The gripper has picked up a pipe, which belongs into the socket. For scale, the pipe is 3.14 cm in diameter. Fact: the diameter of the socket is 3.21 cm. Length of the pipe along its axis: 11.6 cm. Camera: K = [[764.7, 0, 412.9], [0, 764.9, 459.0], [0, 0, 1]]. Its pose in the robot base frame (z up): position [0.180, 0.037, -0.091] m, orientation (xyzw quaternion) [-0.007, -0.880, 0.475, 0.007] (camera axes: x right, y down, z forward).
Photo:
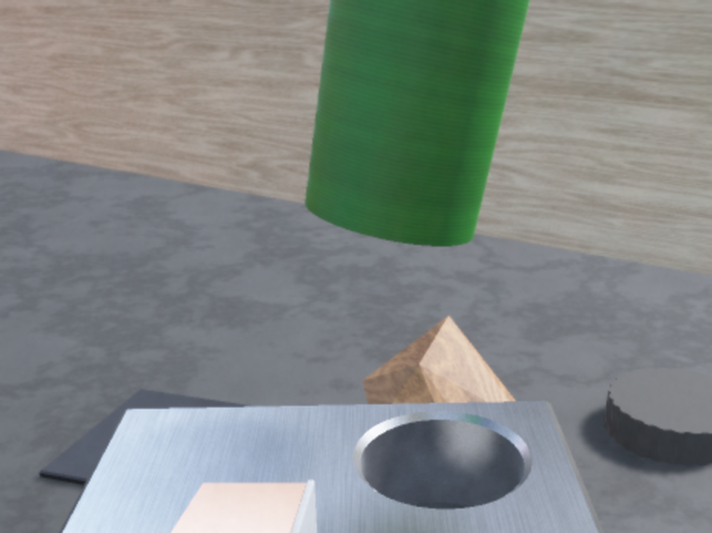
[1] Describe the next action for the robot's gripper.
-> Swing the pipe's upper end 11° left and 3° toward the camera, pivoting on its leading end. Move the pipe 0.0102 m right and 0.0169 m toward the camera. Then guide it straight in.
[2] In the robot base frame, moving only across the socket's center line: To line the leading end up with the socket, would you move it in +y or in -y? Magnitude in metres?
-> +y, 0.0172 m
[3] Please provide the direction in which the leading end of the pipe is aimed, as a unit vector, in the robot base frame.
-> [0.19, 0.04, -0.98]
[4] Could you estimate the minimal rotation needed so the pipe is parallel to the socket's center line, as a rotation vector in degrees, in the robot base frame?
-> [-2, 11, 0]
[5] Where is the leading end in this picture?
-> (390, 217)
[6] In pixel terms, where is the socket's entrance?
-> (442, 455)
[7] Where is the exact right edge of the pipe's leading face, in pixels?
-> (473, 235)
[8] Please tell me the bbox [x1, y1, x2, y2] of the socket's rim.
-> [360, 414, 524, 504]
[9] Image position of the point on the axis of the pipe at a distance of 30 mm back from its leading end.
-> (423, 35)
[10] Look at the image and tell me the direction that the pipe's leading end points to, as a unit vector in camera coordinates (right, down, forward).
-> [-0.20, 0.84, 0.50]
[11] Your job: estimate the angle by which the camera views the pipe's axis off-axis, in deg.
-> 77°
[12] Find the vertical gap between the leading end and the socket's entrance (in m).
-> 0.0409 m
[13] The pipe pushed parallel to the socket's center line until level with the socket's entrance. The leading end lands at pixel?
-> (392, 411)
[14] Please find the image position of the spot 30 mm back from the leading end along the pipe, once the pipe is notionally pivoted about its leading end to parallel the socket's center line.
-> (388, 31)
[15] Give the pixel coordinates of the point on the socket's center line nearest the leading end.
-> (448, 247)
